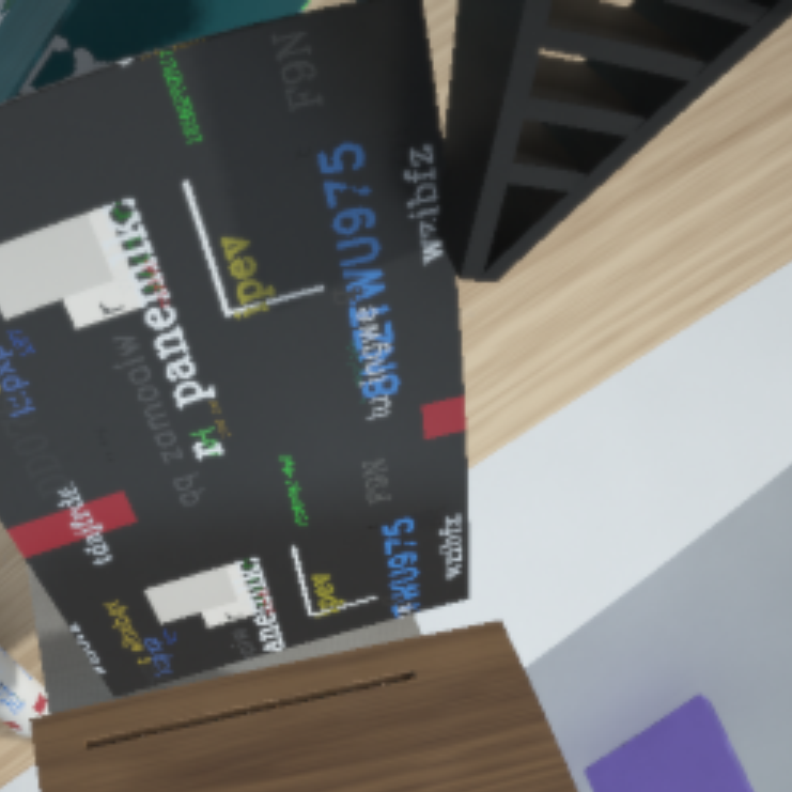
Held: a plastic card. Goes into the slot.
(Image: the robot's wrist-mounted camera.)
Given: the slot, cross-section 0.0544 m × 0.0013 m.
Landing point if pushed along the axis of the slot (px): (288,705)
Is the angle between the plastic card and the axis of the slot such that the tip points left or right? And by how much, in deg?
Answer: 10° right
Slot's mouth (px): (253,708)
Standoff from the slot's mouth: 16.3 mm
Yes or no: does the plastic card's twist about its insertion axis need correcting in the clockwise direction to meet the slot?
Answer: No
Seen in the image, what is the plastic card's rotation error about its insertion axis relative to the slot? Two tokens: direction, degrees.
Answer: clockwise 3
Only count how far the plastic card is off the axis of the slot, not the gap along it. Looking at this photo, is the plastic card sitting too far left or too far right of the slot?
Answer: It's sitting too far right.
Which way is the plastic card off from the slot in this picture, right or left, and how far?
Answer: Right, 5.6 mm
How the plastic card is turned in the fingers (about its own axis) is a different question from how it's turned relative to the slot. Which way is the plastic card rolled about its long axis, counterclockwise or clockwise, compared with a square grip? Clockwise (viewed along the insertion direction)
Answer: Counterclockwise
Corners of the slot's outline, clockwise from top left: (91,739), (407,672), (409,678), (92,746)
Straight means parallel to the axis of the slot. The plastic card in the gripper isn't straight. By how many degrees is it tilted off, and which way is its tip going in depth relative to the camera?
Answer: 3°, tip away from the camera
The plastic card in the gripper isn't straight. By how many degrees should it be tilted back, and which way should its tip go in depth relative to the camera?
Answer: 3°, tip toward the camera
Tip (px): (291,645)
